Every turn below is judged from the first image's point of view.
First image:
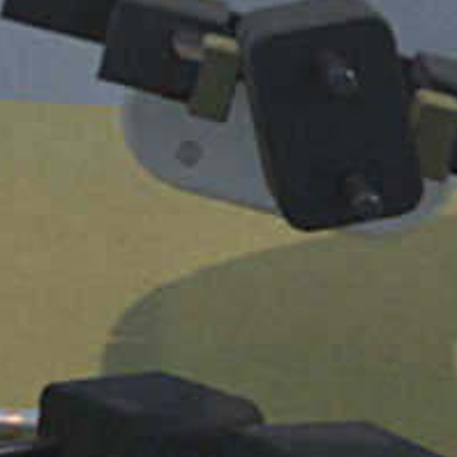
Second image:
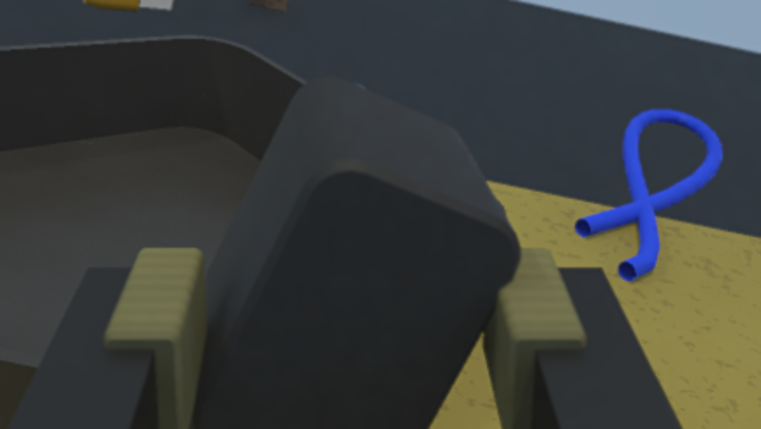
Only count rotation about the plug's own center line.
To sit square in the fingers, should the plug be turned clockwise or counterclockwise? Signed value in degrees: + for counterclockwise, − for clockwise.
-26

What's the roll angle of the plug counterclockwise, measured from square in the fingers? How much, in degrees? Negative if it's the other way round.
26
